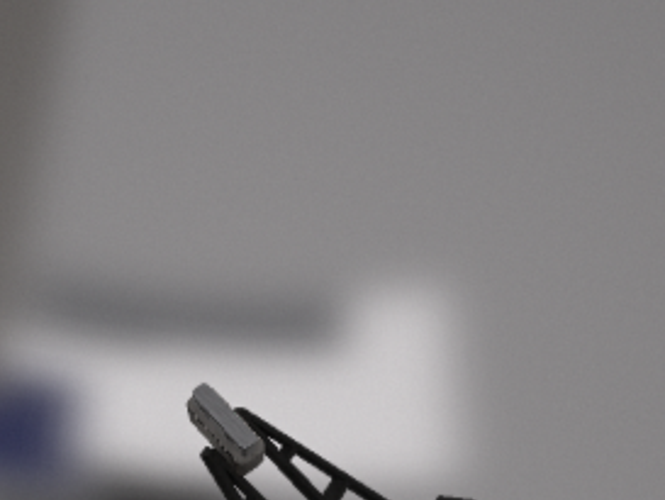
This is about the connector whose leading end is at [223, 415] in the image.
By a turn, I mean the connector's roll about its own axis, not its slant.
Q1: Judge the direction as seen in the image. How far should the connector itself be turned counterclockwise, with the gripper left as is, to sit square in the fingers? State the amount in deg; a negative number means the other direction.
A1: 16.3
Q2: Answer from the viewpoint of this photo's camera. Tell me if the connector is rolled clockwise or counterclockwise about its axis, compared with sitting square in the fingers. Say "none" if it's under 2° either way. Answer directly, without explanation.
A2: Clockwise
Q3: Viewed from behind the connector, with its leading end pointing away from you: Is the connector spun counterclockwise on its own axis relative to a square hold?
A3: Yes
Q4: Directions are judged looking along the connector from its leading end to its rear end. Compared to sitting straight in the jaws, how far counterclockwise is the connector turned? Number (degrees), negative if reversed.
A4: -16.3
